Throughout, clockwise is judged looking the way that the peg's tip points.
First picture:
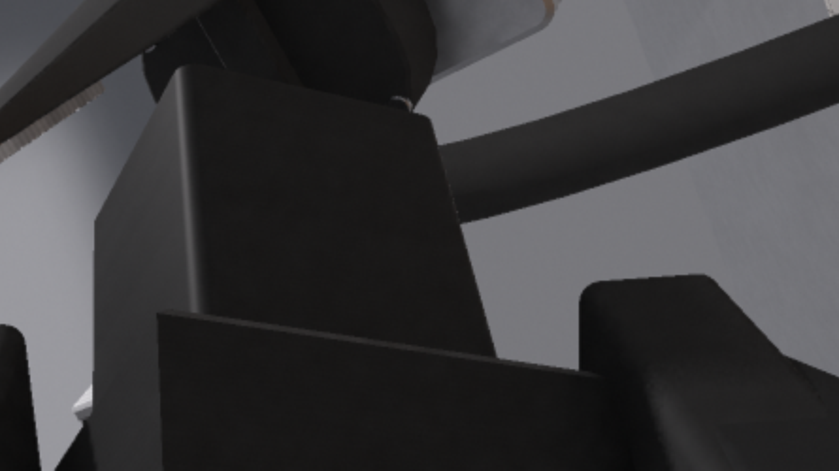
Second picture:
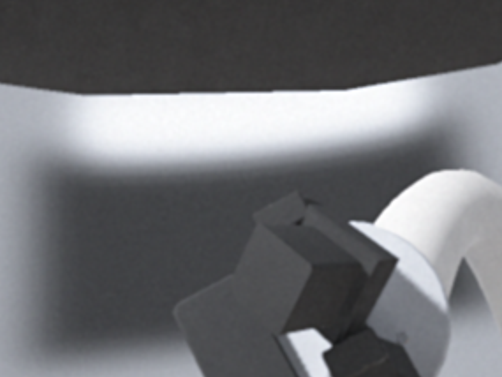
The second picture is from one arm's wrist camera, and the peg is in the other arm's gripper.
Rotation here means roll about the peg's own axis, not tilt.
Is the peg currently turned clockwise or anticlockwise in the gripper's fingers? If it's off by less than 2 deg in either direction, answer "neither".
Clockwise
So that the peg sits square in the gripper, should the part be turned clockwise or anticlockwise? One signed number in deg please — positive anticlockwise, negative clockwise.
26
